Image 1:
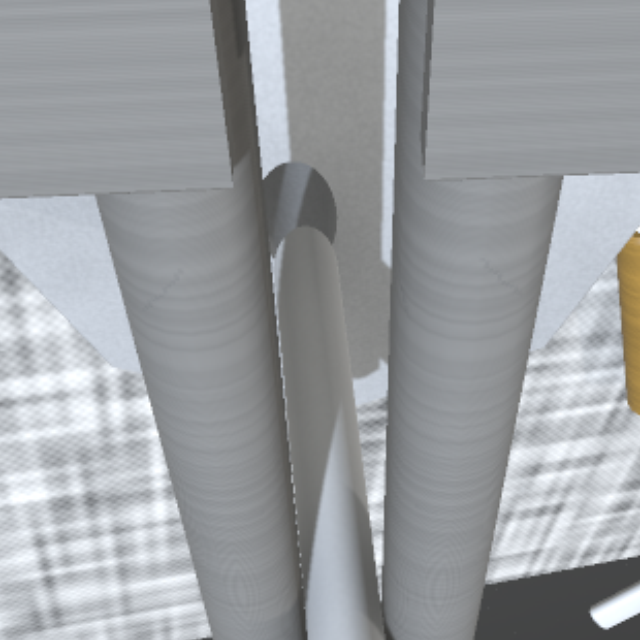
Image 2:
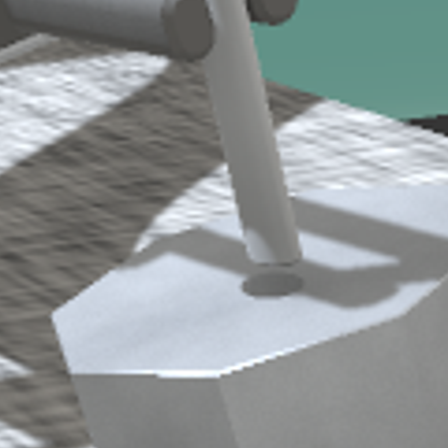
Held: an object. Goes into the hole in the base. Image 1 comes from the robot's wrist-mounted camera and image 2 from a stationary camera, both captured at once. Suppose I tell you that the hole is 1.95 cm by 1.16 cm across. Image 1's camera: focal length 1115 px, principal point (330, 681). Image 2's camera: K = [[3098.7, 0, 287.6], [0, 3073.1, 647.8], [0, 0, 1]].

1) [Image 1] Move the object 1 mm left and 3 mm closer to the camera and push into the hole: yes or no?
No. Tilt the object's rear end 4° left, pivoting on its tip. Then make that move, and slide it straight in.
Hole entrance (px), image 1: (296, 218)
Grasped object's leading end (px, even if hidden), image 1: (305, 268)
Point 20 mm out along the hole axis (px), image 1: (298, 327)
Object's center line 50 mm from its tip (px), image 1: (338, 567)
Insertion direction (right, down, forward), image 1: [-0.03, -0.91, 0.41]
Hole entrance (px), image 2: (272, 285)
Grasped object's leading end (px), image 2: (276, 259)
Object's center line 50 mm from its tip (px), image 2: (223, 32)
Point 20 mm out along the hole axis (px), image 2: (246, 199)
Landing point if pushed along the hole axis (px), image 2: (283, 285)
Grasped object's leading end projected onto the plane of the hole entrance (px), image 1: (304, 236)
